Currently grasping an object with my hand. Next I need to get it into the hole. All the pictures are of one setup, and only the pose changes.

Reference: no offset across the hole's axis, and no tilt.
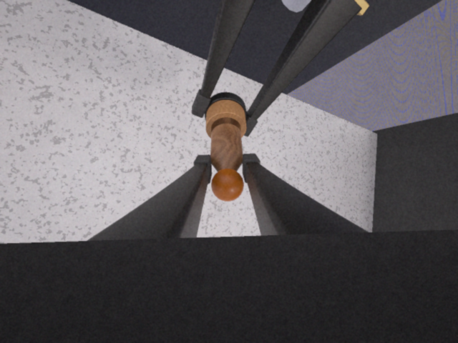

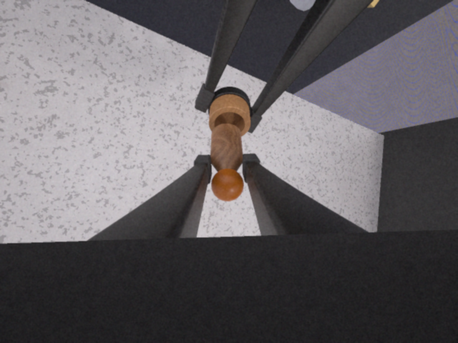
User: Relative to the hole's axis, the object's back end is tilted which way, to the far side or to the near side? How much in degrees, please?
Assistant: 0.1° to the far side
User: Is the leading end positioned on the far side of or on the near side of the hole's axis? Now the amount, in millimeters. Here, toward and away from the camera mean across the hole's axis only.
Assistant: 4 mm to the far side
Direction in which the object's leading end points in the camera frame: [-0.03, -0.79, 0.61]

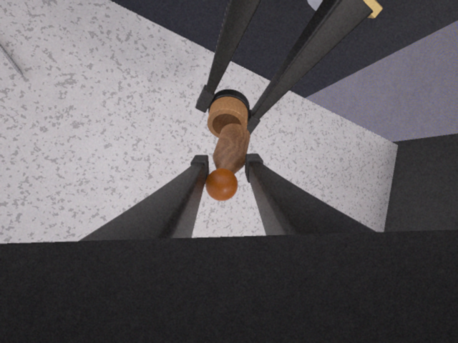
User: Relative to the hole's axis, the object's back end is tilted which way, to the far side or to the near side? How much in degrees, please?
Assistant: 1.0° to the far side
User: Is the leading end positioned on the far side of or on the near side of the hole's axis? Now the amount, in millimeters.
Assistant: 1 mm to the near side
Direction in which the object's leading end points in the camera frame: [0.21, -0.78, 0.59]

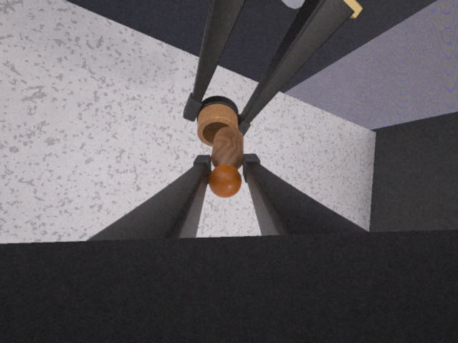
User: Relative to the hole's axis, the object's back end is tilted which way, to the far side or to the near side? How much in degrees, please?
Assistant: 10.6° to the near side
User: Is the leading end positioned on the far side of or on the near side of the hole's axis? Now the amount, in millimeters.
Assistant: 3 mm to the far side
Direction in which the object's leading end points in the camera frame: [0.05, -0.68, 0.73]

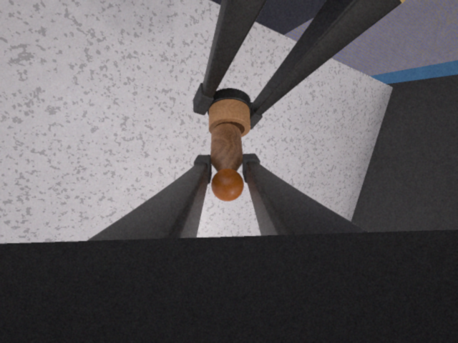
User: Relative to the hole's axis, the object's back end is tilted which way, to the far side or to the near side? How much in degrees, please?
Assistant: 18.3° to the near side
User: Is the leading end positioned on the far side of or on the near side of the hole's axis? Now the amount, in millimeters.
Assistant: 1 mm to the far side
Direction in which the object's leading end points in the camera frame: [-0.03, -0.79, 0.61]

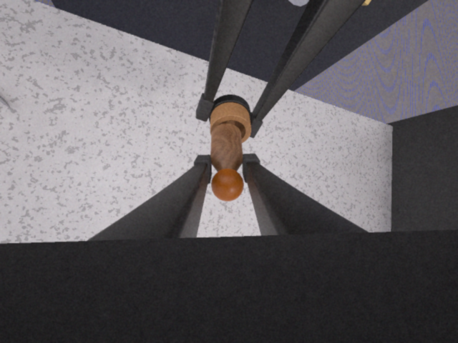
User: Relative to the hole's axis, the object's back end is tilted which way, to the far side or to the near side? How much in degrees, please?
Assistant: 0.0°
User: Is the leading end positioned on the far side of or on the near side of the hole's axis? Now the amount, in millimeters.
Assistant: 0 mm
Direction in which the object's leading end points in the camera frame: [-0.03, -0.79, 0.61]
